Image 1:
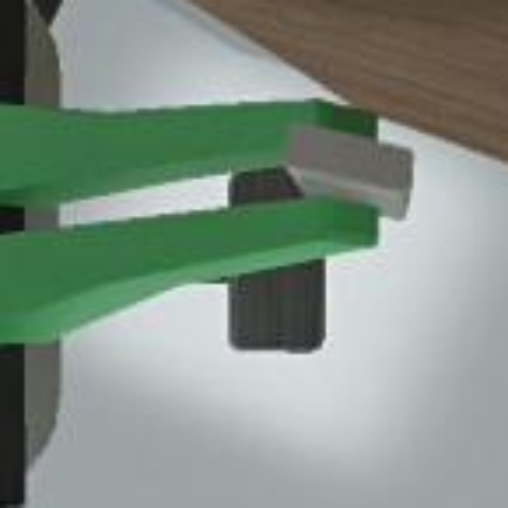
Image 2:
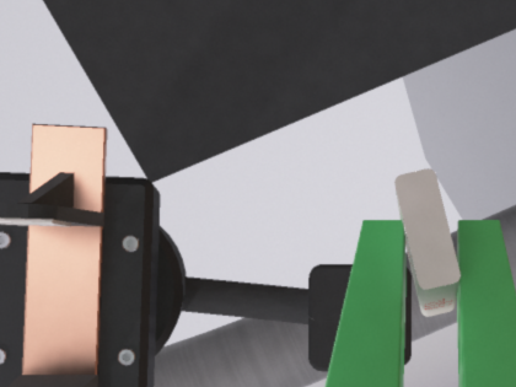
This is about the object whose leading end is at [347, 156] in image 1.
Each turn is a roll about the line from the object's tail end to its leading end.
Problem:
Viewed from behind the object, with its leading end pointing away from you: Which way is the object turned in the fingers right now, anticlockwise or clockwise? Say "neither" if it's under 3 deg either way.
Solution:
Anticlockwise
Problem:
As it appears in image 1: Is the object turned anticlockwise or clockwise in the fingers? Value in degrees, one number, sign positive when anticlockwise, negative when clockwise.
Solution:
-13
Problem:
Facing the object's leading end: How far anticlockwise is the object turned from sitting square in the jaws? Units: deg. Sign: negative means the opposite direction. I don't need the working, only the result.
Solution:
-13
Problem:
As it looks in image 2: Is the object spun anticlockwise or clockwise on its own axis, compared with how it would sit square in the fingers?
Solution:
Anticlockwise
